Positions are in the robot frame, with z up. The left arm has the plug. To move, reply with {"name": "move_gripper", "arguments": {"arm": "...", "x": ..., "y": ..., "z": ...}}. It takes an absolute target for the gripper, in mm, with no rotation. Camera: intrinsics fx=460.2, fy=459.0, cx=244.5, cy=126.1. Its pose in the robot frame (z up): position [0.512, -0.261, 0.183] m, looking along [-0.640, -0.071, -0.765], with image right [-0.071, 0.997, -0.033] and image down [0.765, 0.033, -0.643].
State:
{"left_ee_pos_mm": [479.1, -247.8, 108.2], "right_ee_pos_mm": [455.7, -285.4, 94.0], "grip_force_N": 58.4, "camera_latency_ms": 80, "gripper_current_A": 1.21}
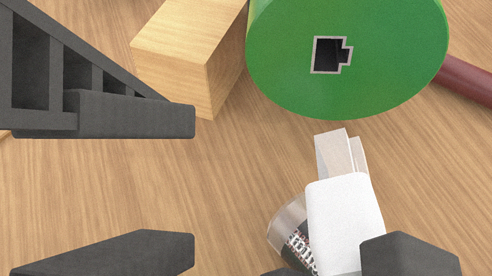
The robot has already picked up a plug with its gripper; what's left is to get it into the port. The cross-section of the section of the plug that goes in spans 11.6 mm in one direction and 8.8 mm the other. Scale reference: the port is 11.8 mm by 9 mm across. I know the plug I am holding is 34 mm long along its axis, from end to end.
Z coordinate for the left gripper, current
108.2 mm
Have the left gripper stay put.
{"name": "move_gripper", "arguments": {"arm": "left", "x": 479.1, "y": -247.8, "z": 108.2}}
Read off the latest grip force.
58.4 N
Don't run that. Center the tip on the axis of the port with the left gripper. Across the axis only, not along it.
{"name": "move_gripper", "arguments": {"arm": "left", "x": 479.1, "y": -247.6, "z": 103.8}}
